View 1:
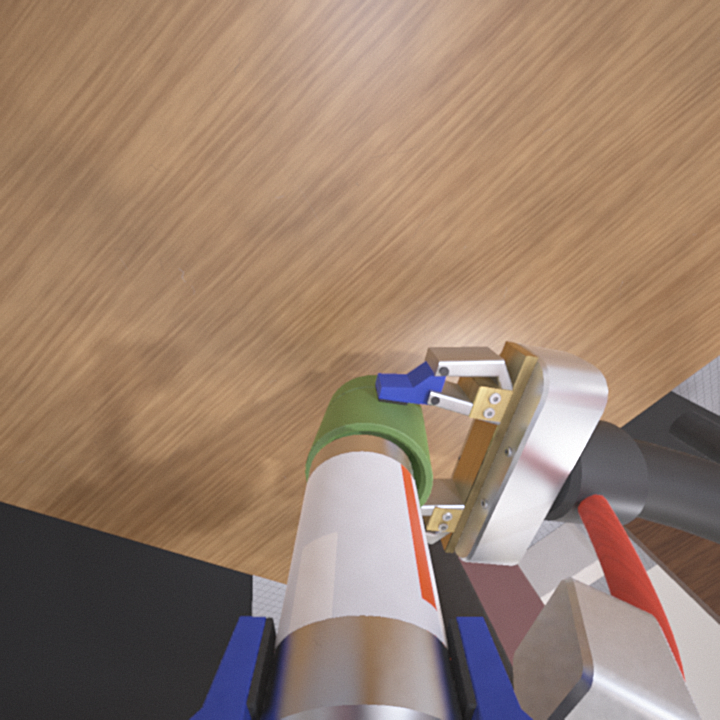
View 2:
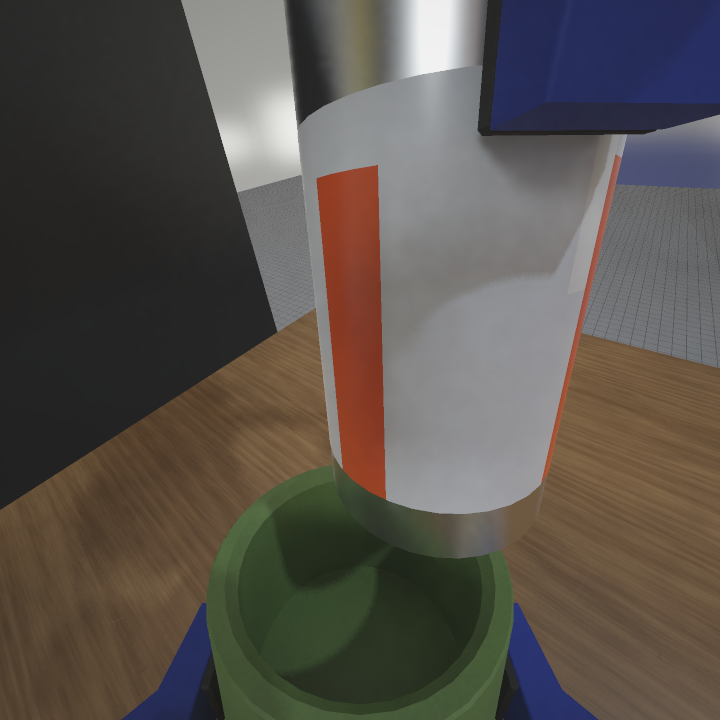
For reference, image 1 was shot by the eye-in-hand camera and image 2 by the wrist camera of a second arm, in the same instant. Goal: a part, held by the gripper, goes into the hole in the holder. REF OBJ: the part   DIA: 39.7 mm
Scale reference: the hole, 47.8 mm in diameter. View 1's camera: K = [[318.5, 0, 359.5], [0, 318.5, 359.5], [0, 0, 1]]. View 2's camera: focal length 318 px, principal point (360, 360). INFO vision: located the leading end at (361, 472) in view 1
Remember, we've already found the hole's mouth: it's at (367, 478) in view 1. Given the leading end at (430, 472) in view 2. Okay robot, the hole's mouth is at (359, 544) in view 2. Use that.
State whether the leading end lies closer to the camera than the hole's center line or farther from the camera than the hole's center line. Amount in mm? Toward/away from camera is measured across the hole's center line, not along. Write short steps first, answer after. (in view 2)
View 2: leading end at (430, 472), hole at (359, 544)
View 1: leading end at (361, 472), hole at (367, 478)
Let g be the gap along the axis, d the offset away from view 2's camera, and s the offset to the right in view 2
s ≈ 13.9 mm
In view 2 it looks 13.0 mm out along the axis: 0.68 g + 0.72 d - 0.1 s = 13.0
In view 1 it looks -2.9 mm across the axis (right is positive): -0.97 d + 0.25 s = -2.9
Solving: g = 14.2 mm, d = 6.6 mm
Final answer: Farther, 6.6 mm

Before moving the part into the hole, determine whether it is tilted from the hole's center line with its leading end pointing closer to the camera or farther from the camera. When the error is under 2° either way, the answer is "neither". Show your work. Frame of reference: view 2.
If it were straight, the part would be seen about 55° from end-on
It's seen about 48° from end-on
Its tail end leans 55 - 48 = 7° closer to the camera, so its leading end points farther from the camera
Final answer: Farther

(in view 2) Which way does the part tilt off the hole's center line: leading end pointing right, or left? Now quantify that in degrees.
Right, 2°
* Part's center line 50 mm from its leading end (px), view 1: (361, 620)
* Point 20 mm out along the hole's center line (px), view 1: (363, 514)
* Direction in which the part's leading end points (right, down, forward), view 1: [0.00, -0.42, 0.91]
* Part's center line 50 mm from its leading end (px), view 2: (443, 204)
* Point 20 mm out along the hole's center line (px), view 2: (359, 460)
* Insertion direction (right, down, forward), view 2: [0.00, 0.96, 0.29]
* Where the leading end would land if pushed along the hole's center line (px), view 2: (426, 527)
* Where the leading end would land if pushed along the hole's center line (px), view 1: (364, 450)

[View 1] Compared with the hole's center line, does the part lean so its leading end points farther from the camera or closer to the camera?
Closer

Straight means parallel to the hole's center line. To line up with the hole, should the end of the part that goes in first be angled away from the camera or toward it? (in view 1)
away
